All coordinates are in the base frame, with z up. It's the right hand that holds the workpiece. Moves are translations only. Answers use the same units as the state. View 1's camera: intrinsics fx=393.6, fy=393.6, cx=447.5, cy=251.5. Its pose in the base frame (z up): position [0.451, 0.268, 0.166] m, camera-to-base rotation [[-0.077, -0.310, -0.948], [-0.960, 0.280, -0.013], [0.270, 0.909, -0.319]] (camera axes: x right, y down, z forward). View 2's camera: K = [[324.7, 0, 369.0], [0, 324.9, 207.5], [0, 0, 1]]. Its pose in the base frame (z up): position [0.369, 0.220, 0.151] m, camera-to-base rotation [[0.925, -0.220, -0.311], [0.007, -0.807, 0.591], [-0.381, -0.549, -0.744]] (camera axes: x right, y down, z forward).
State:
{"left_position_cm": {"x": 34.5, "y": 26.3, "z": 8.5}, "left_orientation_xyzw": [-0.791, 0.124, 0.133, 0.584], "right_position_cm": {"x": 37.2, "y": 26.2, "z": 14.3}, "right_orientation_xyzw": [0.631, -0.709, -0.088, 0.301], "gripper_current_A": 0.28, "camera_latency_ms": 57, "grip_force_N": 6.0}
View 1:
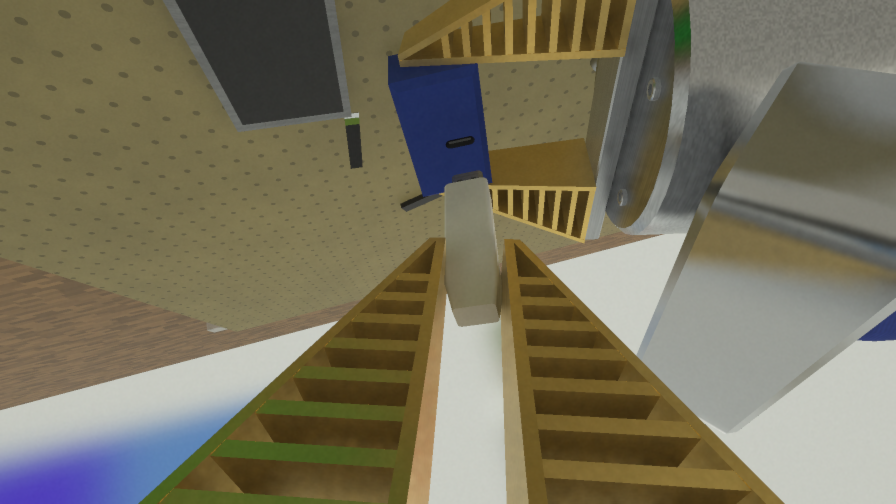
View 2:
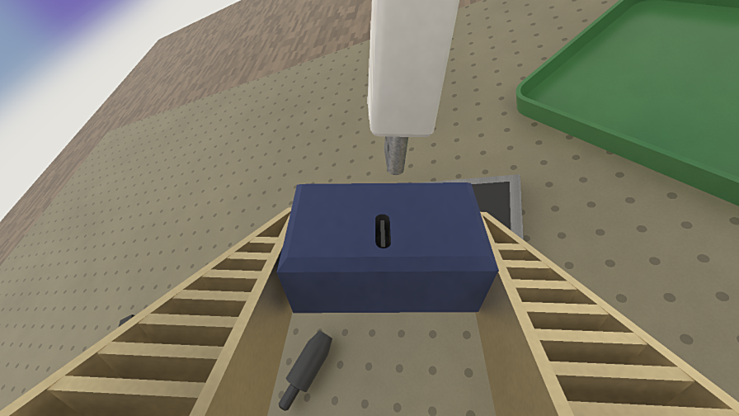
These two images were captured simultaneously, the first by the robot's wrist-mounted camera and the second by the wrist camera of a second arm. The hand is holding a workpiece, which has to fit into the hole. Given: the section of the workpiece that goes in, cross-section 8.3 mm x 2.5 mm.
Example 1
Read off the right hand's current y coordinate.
26.2

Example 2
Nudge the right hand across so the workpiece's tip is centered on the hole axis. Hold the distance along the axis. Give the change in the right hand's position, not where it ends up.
{"x": -0.1, "y": 0.0, "z": 0.0}
